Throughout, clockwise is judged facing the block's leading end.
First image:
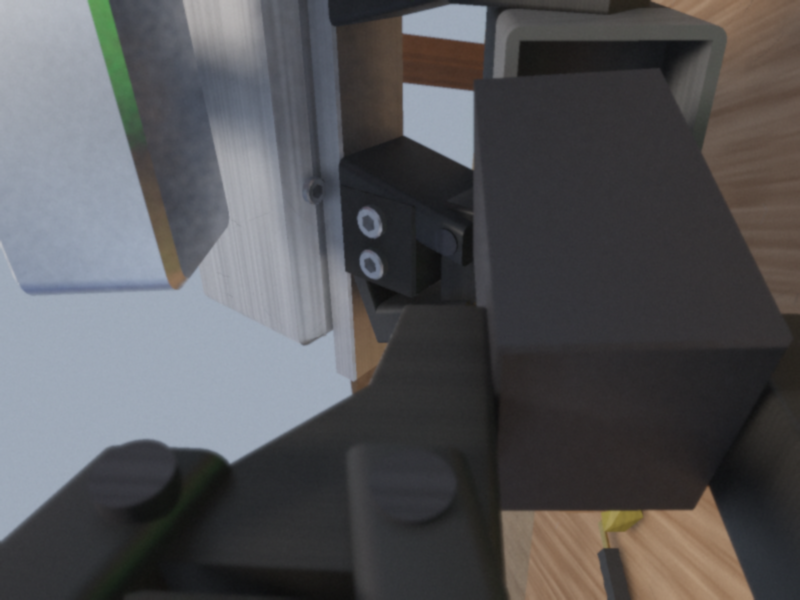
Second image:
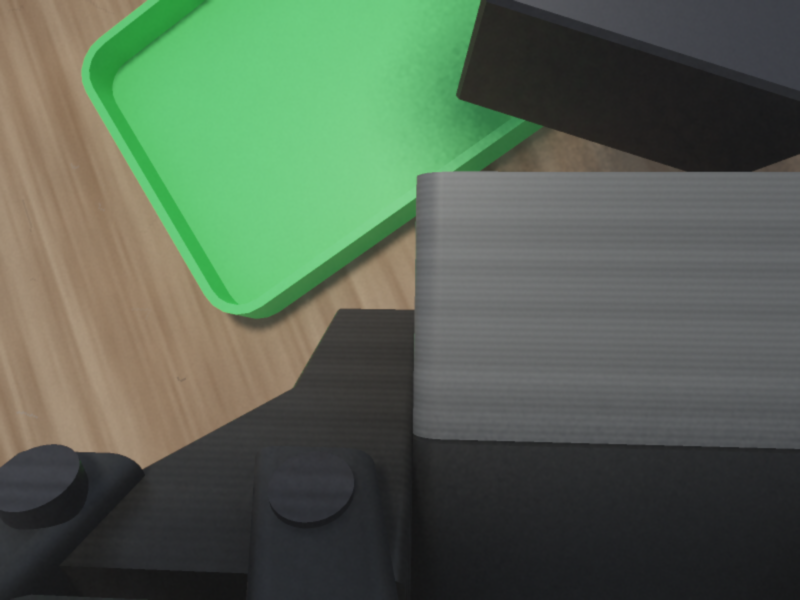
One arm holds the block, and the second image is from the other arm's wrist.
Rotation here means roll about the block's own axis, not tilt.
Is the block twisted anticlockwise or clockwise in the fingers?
clockwise
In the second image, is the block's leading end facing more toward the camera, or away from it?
toward
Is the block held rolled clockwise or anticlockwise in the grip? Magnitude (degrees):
3 degrees clockwise
